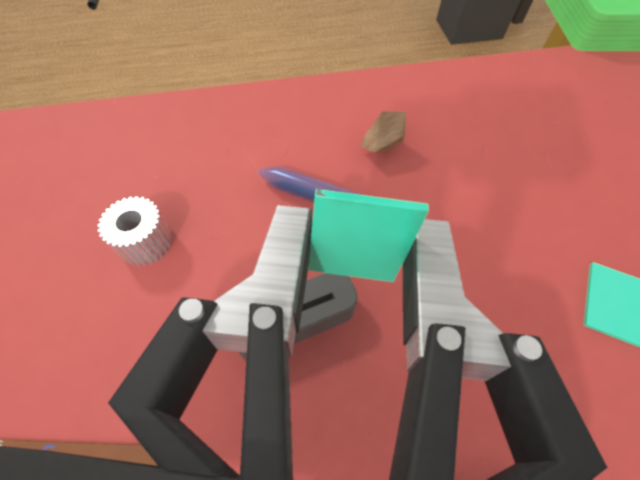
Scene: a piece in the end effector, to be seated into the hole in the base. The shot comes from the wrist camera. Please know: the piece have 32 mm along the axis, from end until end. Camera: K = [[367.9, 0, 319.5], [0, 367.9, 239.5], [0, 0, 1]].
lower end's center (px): (351, 273)
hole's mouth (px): (304, 306)
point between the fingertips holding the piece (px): (359, 228)
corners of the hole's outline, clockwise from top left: (273, 315), (332, 292), (335, 298), (276, 321)
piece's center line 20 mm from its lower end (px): (362, 232)
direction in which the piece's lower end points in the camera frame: [-0.07, 0.56, 0.83]
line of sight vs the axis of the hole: 20 degrees
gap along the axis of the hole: 42.6 mm
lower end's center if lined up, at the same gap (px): (300, 256)
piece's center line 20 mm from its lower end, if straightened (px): (357, 237)
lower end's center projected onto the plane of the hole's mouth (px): (342, 320)

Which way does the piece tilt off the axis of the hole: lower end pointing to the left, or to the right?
left

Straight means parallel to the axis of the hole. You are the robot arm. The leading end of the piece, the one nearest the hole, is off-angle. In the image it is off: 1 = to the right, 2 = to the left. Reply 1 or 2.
2

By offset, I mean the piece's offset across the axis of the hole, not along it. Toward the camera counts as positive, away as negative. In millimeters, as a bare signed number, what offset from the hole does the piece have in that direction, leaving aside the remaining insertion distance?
4.8

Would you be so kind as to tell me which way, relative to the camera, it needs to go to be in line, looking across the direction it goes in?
Away from the camera

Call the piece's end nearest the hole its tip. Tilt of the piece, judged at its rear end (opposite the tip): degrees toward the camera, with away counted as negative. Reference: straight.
-4°

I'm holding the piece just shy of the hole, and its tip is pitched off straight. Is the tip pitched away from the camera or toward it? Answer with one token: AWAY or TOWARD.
TOWARD

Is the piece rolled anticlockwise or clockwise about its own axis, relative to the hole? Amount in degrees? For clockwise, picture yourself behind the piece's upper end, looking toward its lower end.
30 degrees clockwise
